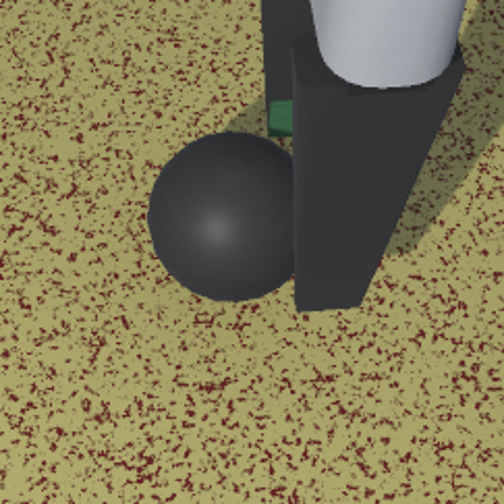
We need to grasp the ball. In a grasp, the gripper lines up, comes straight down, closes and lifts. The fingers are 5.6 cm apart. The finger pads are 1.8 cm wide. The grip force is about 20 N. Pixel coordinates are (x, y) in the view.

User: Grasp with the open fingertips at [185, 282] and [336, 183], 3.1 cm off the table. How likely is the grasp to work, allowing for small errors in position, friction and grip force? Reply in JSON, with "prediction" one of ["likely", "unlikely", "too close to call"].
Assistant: {"prediction": "likely"}
